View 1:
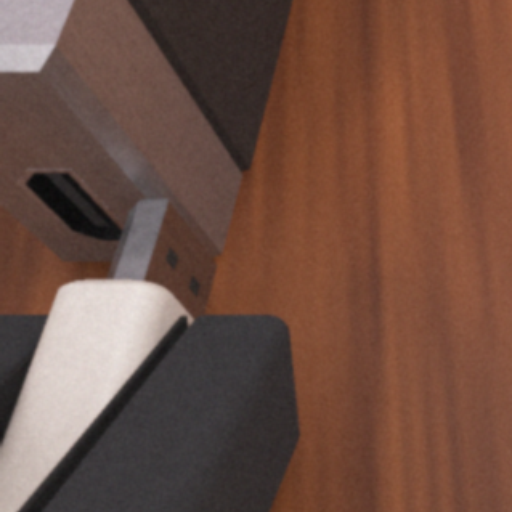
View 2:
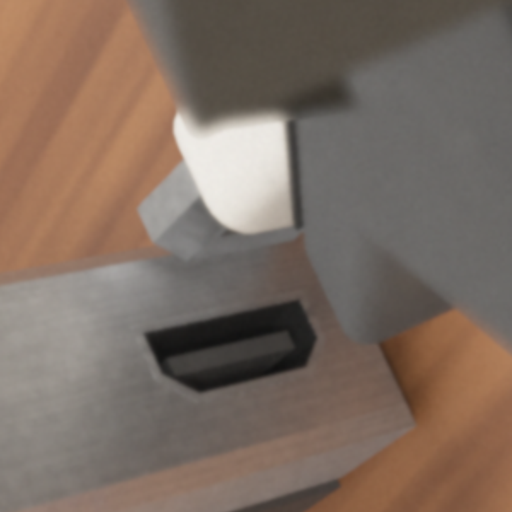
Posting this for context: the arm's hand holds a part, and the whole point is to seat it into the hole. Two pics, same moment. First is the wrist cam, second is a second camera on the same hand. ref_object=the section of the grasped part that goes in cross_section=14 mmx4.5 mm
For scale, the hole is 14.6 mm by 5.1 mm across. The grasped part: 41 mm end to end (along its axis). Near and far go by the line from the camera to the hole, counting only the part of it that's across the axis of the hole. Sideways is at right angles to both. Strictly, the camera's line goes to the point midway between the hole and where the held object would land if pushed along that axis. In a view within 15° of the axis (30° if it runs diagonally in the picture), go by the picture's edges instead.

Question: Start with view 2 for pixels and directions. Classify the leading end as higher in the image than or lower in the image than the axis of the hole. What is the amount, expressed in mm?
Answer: higher, 7.1 mm

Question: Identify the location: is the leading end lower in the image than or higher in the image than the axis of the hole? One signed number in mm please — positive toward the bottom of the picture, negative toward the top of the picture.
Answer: -7.1

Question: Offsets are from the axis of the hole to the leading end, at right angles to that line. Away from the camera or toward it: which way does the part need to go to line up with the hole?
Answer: toward

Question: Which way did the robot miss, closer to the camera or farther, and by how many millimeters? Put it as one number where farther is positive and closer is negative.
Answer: +5.8 mm

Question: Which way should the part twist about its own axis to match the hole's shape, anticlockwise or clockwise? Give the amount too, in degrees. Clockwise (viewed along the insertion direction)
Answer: anticlockwise, 0.2°
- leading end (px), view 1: (172, 232)
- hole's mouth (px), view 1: (76, 208)
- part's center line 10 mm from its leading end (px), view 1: (142, 329)
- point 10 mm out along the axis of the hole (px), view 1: (41, 306)
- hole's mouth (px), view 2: (238, 347)
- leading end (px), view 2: (226, 224)
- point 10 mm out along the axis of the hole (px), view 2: (319, 281)
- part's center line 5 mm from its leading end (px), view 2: (263, 189)
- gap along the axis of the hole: 1.3 mm
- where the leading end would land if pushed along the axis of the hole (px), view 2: (217, 232)
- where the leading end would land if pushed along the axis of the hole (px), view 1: (175, 220)

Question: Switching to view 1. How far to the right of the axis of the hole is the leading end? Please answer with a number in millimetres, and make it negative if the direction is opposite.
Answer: 9.0

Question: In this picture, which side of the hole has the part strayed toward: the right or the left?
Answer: It has strayed toward the right.
